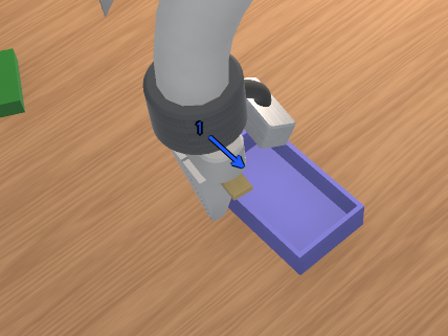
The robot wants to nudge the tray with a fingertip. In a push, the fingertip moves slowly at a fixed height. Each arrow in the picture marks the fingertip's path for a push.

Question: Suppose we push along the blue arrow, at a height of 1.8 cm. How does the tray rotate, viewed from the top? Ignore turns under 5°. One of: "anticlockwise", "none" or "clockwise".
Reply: none
